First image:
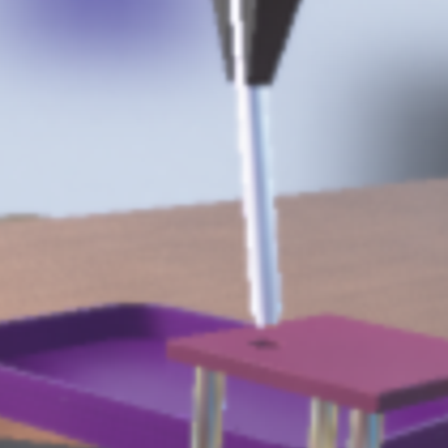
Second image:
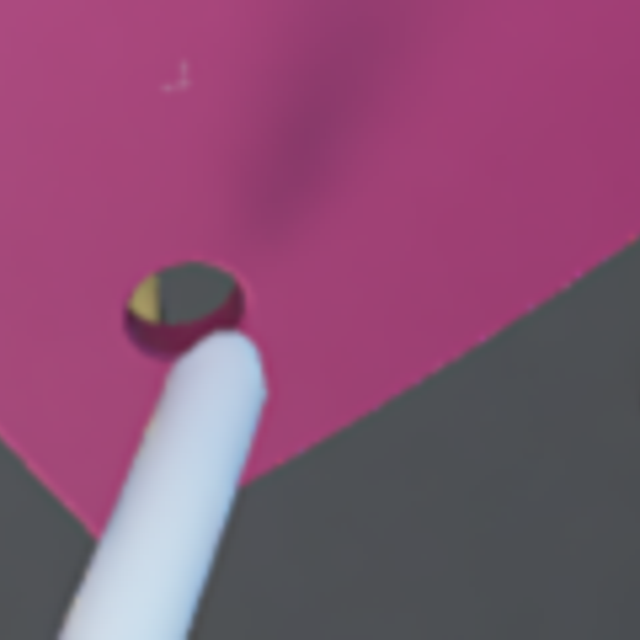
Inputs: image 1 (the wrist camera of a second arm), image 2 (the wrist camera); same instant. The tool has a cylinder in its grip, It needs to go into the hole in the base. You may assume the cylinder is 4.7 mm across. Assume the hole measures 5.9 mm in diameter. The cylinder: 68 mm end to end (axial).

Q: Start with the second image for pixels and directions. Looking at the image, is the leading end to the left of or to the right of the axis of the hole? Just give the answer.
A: right
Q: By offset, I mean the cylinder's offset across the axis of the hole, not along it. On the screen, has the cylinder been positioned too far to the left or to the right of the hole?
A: It has been positioned too far to the right.
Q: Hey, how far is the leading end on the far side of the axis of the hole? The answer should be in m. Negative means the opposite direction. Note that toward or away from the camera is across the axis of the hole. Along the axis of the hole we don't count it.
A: +0.0008
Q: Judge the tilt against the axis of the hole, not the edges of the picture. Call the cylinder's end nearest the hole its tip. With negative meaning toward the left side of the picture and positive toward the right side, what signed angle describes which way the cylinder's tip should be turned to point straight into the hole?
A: -20°
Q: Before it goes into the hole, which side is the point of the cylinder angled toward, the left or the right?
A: It's angled toward the right.
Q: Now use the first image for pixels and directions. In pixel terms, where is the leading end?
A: (267, 326)
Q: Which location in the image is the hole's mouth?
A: (266, 344)
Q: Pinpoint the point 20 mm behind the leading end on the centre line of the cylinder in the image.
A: (260, 208)
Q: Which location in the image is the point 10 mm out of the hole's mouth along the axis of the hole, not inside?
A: (271, 286)
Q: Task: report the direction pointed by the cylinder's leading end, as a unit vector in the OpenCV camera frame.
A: [0.06, 1.00, -0.05]
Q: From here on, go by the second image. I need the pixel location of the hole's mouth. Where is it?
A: (188, 312)
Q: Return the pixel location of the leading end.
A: (228, 355)
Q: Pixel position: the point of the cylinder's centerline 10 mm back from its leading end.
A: (182, 480)
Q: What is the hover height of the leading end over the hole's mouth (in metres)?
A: 0.0034
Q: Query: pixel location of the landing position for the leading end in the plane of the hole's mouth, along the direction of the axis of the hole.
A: (217, 318)
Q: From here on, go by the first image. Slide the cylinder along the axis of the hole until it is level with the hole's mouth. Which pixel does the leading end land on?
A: (266, 346)
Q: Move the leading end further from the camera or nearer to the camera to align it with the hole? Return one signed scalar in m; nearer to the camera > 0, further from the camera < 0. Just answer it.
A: -0.0016
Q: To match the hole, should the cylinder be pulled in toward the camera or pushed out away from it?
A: Pushed out
